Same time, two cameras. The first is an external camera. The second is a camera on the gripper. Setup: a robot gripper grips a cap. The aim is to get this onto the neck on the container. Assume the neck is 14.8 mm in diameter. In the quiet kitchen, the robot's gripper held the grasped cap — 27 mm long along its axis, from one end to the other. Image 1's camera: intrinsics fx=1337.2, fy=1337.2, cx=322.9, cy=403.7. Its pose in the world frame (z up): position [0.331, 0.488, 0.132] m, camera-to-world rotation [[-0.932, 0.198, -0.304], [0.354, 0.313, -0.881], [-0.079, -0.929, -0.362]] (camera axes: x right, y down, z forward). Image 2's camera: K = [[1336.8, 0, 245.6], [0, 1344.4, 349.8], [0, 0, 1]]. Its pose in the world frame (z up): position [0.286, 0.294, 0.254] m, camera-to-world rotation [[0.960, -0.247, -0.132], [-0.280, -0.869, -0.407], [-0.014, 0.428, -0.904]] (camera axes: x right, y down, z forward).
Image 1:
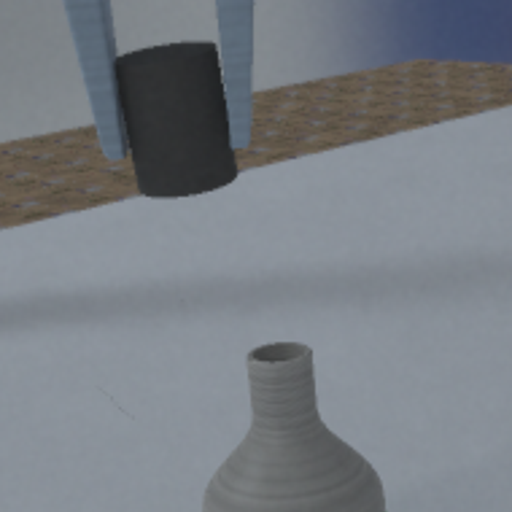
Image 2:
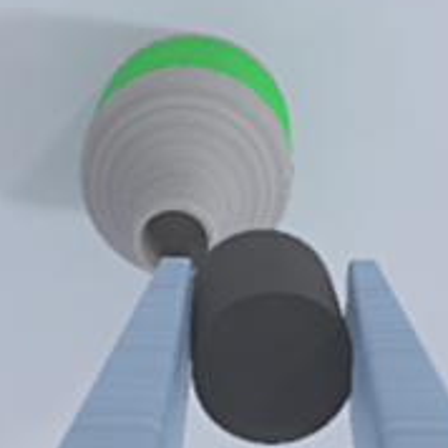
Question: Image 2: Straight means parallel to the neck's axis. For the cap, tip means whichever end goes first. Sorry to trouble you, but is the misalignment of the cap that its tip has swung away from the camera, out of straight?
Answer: Yes
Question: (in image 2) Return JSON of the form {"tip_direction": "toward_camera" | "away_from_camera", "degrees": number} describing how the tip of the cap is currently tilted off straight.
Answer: {"tip_direction": "away_from_camera", "degrees": 4}
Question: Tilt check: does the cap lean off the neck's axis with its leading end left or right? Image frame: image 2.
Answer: left
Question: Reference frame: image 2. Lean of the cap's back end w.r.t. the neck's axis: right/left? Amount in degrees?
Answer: right, 3°
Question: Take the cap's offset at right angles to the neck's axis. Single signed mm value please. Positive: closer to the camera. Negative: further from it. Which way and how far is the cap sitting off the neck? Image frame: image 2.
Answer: 8.8
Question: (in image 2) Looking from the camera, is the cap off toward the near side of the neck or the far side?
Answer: Near side
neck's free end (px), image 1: (278, 352)
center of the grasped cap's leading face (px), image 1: (188, 183)
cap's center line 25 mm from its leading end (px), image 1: (166, 60)
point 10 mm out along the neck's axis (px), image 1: (274, 309)
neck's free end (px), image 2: (174, 243)
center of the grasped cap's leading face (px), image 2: (261, 297)
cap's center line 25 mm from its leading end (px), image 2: (273, 365)
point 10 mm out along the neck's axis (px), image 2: (170, 264)
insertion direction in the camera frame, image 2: [0.01, -0.43, 0.90]
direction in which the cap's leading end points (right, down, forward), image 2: [-0.05, -0.38, 0.93]
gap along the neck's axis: 41.1 mm
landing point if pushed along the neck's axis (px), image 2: (262, 203)
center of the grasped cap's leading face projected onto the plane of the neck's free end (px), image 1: (210, 370)
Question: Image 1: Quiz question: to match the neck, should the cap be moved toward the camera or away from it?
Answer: Away from it
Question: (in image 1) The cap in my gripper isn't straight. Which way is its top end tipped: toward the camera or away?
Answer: Toward the camera.
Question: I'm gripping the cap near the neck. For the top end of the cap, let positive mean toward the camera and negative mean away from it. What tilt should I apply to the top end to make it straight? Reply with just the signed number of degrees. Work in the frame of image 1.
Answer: -3
